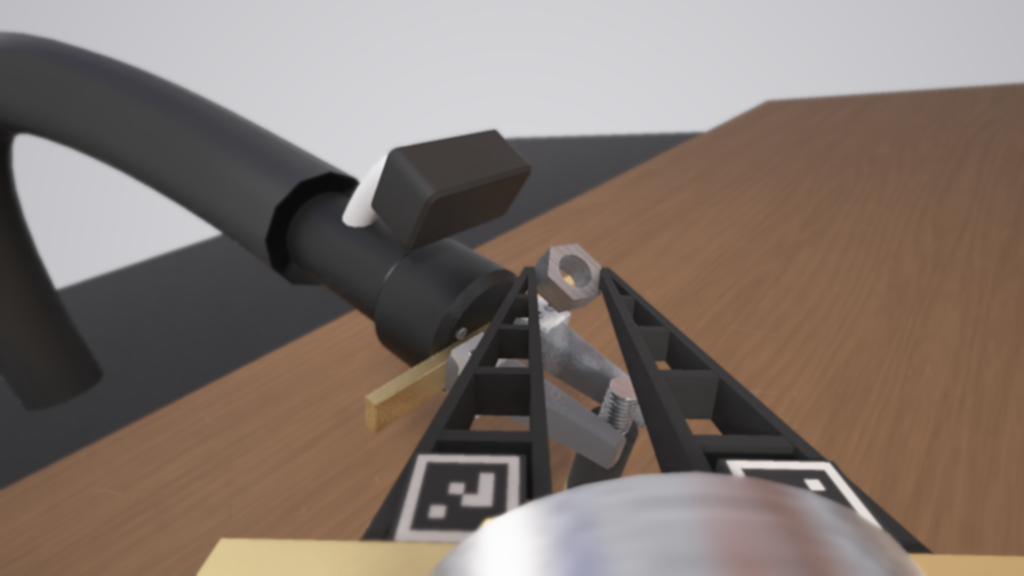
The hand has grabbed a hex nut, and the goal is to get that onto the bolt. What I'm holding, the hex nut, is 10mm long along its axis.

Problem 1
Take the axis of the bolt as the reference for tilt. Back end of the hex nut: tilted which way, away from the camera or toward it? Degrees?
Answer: Toward the camera, 20°

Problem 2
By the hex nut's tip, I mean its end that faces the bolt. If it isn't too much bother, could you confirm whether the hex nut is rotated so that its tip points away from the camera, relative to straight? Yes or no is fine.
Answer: Yes

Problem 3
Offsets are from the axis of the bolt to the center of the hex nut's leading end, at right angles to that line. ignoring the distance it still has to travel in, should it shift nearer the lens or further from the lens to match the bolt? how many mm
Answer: nearer the lens, 5.8 mm

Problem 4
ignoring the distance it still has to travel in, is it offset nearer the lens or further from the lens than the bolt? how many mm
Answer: further from the lens, 5.8 mm

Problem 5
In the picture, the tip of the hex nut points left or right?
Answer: left

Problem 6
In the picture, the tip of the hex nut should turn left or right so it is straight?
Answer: right

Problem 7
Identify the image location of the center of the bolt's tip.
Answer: [626, 387]

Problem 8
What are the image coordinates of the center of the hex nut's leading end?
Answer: [560, 285]

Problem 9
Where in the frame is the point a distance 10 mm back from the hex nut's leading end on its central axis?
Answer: [575, 271]

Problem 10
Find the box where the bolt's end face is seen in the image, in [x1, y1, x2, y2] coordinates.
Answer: [610, 375, 642, 399]

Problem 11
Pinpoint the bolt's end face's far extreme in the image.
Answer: [628, 376]

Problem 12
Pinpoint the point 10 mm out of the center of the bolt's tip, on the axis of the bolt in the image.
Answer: [634, 366]

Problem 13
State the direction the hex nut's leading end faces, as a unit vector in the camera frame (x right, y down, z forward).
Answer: [-0.41, 0.44, 0.80]

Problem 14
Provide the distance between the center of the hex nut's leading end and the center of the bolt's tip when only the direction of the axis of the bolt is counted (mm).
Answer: 29.2 mm

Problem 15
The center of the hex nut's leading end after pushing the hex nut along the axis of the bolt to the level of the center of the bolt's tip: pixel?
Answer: [545, 350]

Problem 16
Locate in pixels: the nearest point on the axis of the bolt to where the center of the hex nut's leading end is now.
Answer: [650, 321]
